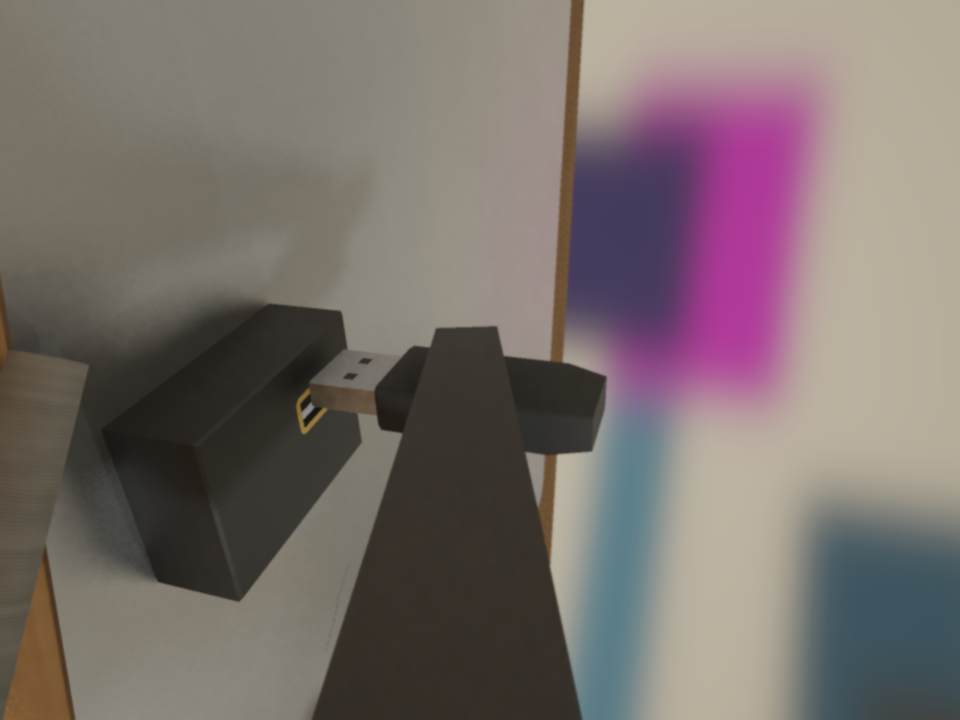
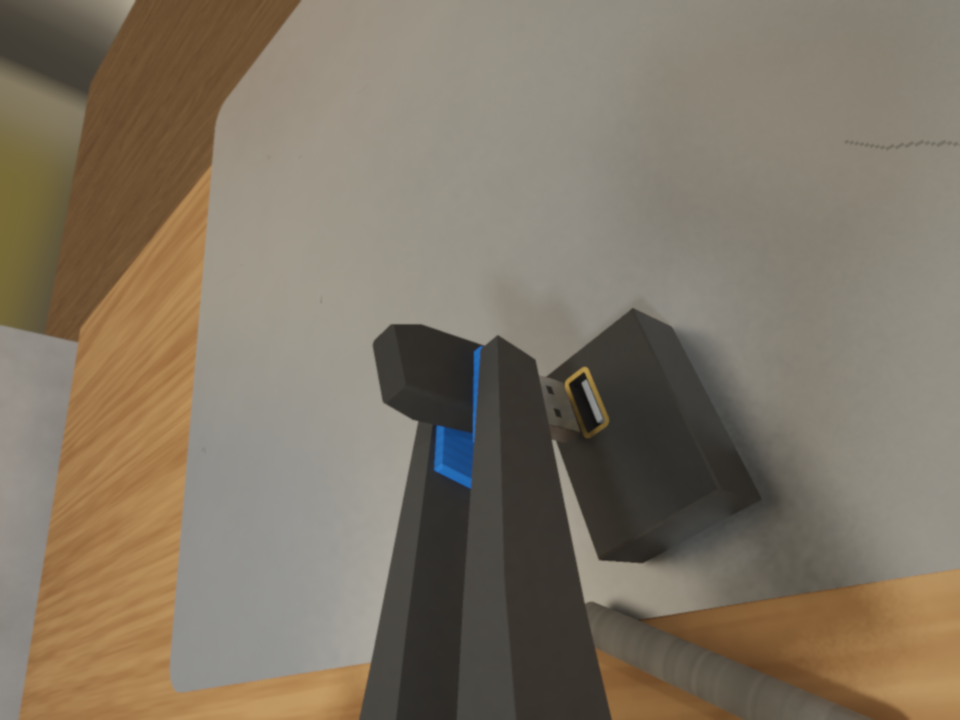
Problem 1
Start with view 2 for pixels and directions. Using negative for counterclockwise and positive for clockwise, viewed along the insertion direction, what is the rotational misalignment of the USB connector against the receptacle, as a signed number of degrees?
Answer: +2°
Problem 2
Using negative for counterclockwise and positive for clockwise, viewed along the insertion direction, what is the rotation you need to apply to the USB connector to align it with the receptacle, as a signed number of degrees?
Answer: -2°
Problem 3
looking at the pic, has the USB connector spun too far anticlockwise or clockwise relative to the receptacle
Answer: clockwise
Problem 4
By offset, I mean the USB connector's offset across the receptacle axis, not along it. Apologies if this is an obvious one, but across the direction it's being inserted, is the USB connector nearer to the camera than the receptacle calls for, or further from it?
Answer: further
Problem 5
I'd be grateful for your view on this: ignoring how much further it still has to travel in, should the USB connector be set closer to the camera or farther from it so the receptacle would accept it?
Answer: closer
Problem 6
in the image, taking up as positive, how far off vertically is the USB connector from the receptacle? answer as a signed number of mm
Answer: -3.2 mm
